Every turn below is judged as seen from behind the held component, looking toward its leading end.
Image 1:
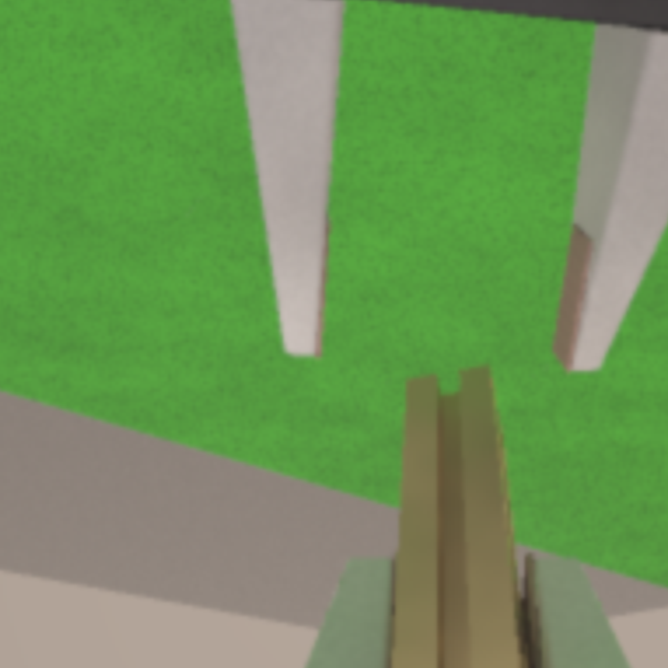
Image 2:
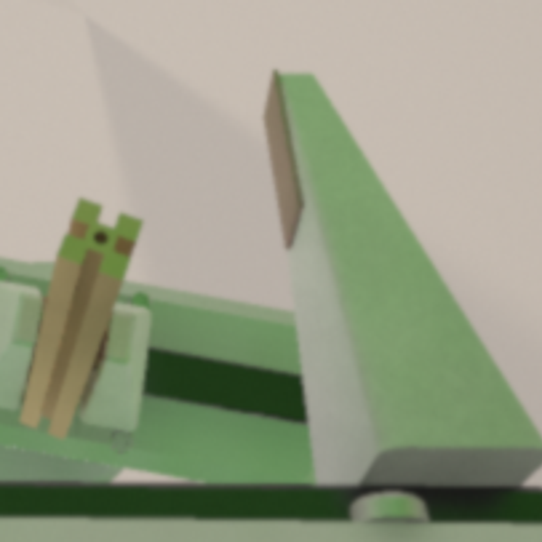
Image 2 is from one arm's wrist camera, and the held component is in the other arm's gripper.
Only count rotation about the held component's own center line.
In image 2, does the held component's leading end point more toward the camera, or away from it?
toward
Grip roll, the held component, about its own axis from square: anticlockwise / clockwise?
anticlockwise
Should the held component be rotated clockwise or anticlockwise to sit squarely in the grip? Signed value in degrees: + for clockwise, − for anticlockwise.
11
